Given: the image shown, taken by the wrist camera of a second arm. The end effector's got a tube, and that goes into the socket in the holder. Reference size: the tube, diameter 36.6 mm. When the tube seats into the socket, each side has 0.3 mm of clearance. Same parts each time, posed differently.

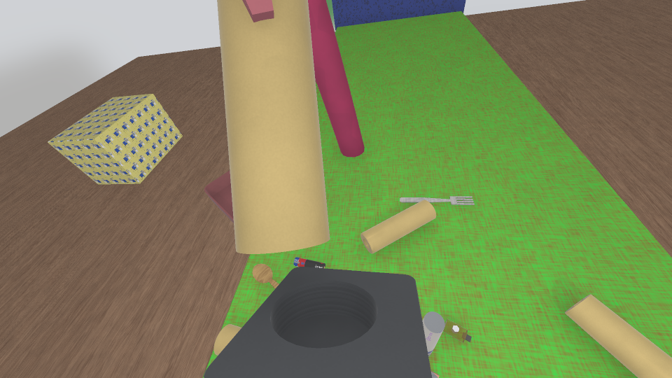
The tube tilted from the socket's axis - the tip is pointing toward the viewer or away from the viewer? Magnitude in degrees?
11.2° toward
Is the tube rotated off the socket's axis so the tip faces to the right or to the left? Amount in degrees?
1.8° right
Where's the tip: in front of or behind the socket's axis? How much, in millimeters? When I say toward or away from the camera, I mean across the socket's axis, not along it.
17.0 mm behind
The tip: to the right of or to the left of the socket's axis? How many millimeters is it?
13.4 mm left
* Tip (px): (284, 243)

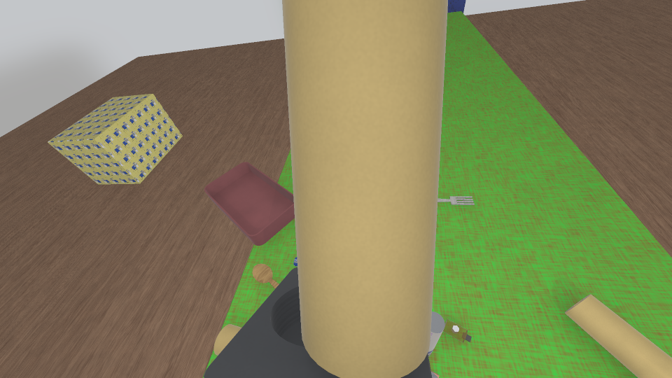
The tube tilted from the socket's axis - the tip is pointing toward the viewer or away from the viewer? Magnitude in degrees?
2.4° away
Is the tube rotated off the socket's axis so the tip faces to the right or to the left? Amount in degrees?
0.5° left
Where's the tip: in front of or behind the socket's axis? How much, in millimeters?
14.1 mm in front
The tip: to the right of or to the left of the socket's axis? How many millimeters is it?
12.5 mm right
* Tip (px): (363, 324)

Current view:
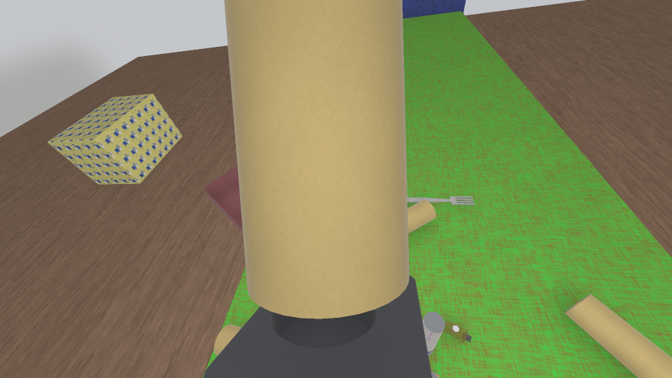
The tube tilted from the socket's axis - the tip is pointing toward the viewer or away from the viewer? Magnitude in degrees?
3.6° toward
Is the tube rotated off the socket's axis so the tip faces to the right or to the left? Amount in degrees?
0.7° right
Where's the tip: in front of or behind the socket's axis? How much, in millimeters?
25.6 mm in front
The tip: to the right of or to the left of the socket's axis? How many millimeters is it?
1.7 mm right
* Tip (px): (328, 272)

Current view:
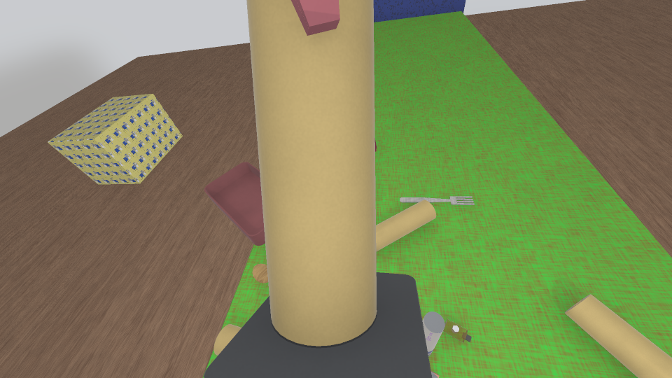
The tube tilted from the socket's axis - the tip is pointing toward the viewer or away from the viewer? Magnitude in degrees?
0.0°
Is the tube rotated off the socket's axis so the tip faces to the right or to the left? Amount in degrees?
0.0°
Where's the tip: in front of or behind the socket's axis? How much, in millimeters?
0.0 mm
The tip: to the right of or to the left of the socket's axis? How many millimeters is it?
0.0 mm
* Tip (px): (324, 306)

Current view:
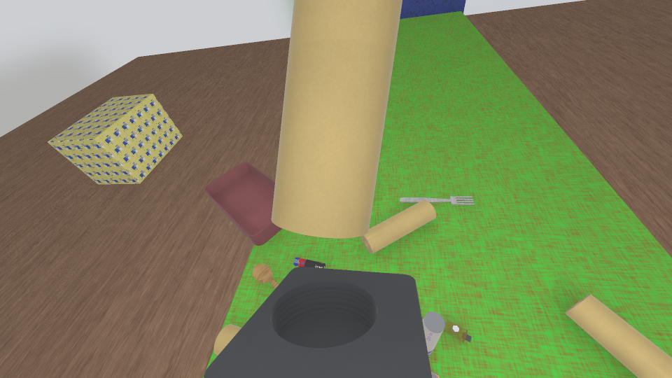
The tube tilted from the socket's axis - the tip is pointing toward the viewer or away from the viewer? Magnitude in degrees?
1.6° toward
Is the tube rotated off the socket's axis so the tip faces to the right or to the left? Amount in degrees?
9.4° left
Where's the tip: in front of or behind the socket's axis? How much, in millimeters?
10.5 mm behind
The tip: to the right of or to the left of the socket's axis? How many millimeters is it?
0.0 mm
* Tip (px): (320, 222)

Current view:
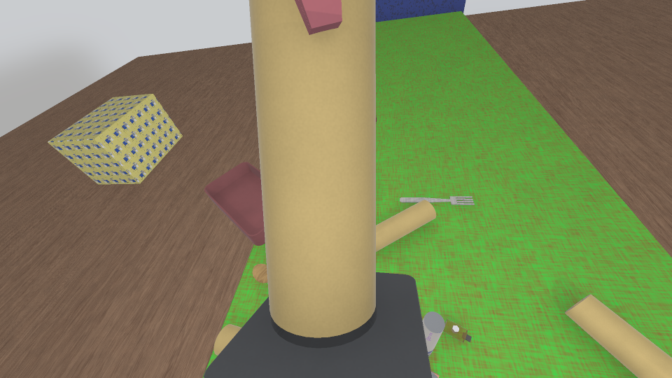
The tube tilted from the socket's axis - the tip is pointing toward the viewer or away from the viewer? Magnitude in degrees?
0.1° toward
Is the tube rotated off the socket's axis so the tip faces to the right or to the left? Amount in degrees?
0.5° left
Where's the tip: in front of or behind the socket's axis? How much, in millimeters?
0.0 mm
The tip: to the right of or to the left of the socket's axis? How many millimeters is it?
0.3 mm left
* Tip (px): (323, 299)

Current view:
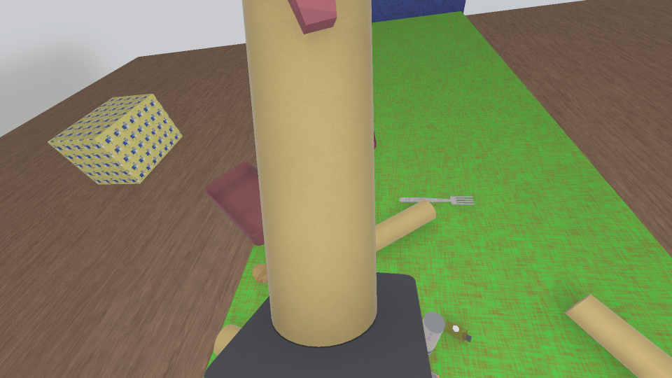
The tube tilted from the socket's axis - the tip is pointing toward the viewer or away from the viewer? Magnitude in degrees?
0.8° away
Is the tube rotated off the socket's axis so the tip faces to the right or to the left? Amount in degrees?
0.6° right
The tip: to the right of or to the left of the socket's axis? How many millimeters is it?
0.1 mm right
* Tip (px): (324, 306)

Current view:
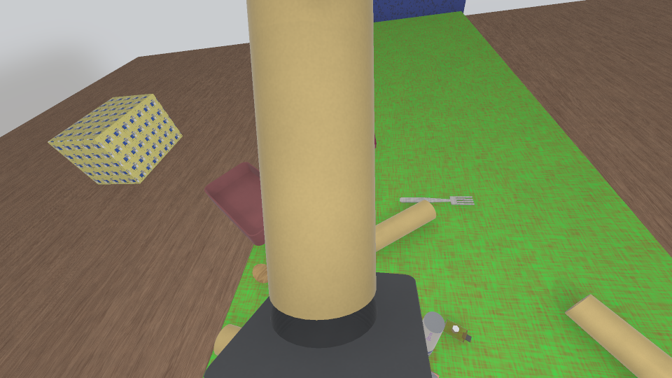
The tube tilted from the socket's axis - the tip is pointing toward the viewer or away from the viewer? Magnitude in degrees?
0.0°
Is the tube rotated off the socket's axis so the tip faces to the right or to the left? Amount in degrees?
0.0°
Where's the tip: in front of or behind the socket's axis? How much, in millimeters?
0.1 mm behind
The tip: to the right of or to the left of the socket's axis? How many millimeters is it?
0.1 mm left
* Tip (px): (323, 285)
